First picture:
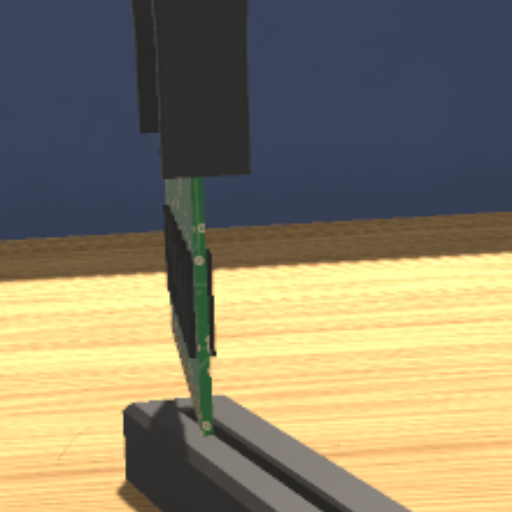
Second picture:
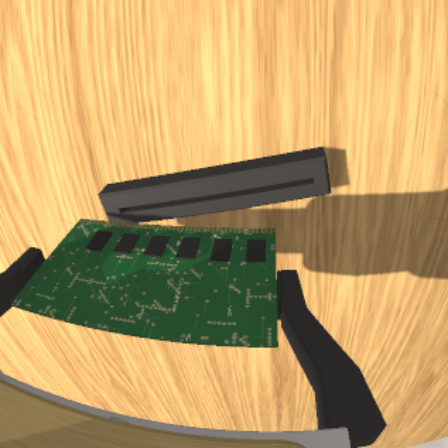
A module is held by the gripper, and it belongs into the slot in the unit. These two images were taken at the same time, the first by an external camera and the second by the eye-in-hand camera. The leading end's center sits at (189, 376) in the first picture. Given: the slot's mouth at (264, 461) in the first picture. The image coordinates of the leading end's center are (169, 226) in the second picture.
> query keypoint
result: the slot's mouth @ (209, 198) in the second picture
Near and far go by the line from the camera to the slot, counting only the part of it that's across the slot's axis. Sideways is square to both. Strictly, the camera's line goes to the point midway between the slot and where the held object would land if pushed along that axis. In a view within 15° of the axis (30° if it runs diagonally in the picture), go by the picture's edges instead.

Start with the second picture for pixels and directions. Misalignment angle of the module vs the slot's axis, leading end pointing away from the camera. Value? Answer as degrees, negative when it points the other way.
0
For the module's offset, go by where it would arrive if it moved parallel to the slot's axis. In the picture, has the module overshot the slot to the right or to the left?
It has overshot to the left.
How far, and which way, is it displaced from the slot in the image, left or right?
12.2 mm left
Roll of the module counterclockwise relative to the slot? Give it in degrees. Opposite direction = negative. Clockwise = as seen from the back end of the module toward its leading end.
-11
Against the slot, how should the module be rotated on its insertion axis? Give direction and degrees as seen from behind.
Anticlockwise 11°
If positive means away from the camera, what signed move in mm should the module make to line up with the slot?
-16.6 mm
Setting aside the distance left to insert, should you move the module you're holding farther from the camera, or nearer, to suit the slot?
Nearer
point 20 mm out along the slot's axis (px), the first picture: (259, 328)
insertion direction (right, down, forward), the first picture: [0.05, 0.97, 0.24]
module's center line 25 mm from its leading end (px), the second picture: (154, 260)
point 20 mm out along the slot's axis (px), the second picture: (201, 221)
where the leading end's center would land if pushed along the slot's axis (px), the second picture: (175, 215)
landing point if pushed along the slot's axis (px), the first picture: (192, 441)
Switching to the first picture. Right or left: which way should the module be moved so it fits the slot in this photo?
right
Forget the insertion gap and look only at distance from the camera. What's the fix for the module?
Move it toward the camera.
